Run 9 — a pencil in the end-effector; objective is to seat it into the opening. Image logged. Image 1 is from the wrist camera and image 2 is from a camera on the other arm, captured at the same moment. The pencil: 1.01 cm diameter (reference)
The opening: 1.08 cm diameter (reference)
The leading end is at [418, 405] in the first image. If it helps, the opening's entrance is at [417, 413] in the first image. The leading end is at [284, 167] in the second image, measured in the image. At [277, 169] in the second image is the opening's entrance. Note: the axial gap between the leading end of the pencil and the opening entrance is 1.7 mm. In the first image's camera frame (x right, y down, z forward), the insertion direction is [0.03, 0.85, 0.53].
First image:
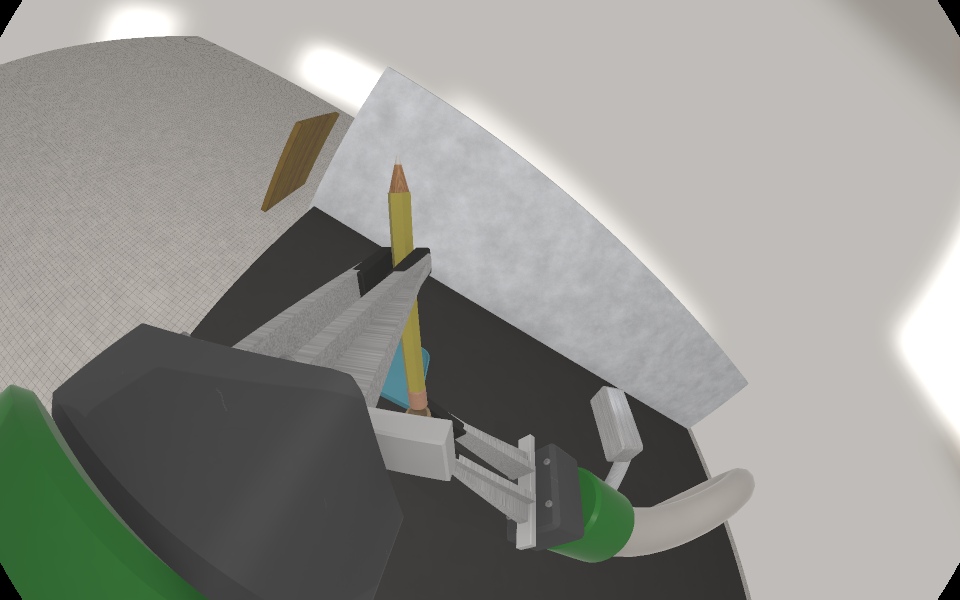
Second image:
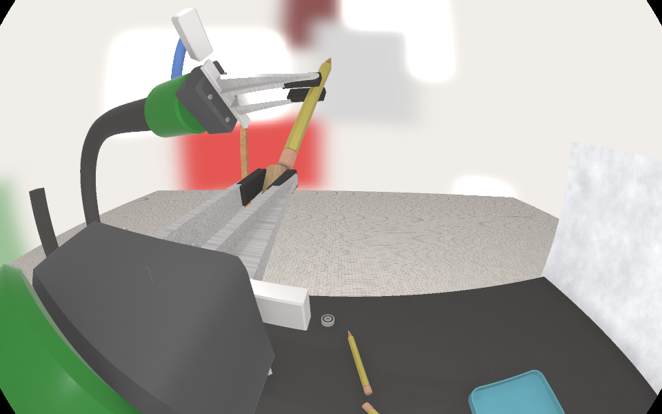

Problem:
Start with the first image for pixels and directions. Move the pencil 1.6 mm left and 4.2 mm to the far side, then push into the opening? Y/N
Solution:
No. That move goes the wrong way. Swing the pencil's back end 4° left and 9° to the near side, pivoting on its leading end. Move the pencil 1.6 mm left and 4.2 mm to the near side. Then push it straight in.
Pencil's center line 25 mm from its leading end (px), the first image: [413, 368]
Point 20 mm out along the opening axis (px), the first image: [411, 388]
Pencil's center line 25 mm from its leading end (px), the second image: [296, 137]
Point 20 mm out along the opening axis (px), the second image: [282, 145]
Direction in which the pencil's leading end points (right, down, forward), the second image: [-0.24, 0.91, -0.33]
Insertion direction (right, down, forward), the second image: [-0.08, 0.93, -0.36]
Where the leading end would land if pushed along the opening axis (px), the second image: [284, 169]
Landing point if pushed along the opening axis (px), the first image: [419, 407]
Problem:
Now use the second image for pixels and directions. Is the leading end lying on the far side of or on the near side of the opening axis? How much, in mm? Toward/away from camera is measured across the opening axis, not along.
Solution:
Near side, 1.6 mm
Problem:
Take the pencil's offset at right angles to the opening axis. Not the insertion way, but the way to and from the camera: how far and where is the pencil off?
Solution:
1.6 mm too close to the camera
